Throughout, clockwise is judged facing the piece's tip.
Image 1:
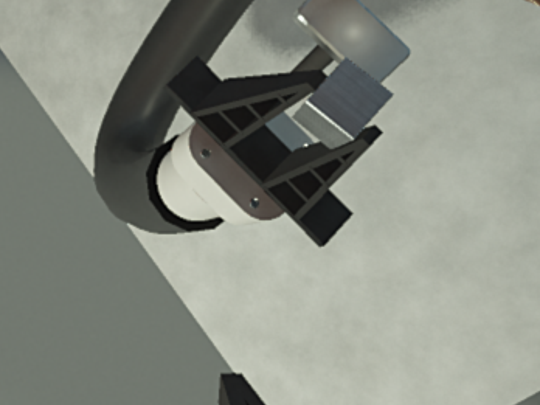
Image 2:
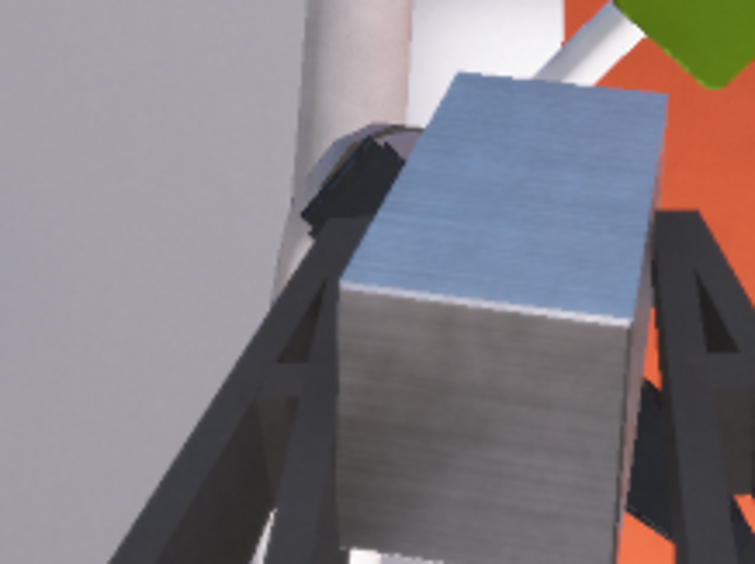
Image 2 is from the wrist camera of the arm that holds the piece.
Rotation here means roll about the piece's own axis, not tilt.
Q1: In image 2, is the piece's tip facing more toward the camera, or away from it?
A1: Away
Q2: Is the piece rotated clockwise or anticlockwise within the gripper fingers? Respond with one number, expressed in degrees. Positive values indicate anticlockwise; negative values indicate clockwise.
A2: 5
